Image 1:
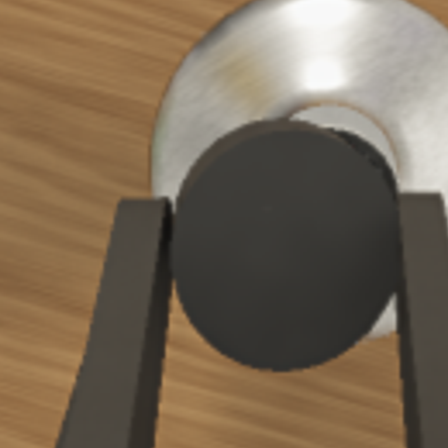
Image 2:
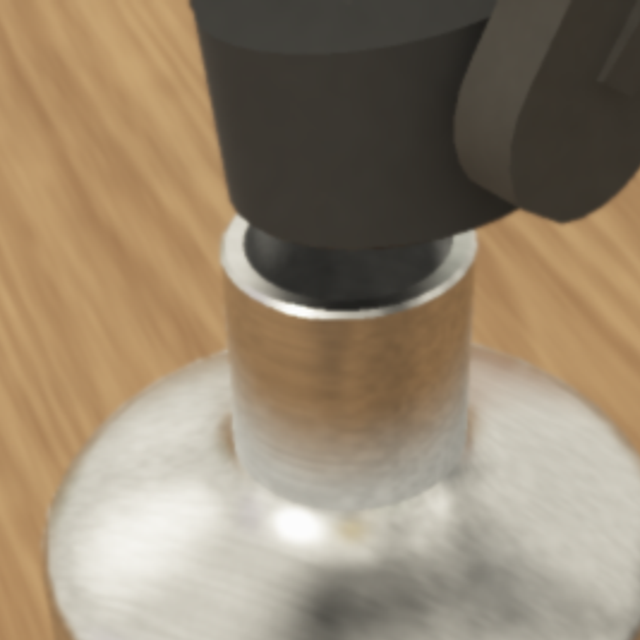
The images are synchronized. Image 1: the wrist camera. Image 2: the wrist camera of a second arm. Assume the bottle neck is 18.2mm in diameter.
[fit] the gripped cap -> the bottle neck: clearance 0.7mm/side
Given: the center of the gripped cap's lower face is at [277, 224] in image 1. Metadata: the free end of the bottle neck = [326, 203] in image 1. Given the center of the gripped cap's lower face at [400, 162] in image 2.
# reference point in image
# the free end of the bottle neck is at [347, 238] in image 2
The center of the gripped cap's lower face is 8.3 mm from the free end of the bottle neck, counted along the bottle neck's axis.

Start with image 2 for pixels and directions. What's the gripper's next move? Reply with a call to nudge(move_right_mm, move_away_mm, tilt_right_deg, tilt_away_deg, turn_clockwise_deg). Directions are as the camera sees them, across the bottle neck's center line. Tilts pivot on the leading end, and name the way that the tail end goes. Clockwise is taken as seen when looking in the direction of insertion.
nudge(-3.6, 3.8, 7, -5, 0)
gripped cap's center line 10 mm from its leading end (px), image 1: [286, 243]
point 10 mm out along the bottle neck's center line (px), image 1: [324, 223]
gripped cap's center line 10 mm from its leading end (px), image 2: [382, 15]
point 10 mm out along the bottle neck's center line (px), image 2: [346, 111]
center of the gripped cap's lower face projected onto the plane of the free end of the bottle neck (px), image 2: [398, 268]
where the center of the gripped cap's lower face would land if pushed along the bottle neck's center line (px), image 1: [281, 207]

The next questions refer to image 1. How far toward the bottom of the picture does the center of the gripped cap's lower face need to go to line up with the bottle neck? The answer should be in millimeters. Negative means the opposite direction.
-0.5

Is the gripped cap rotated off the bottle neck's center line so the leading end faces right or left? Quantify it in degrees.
left, 9 degrees

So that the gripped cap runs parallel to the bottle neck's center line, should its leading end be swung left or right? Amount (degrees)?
right, 9 degrees
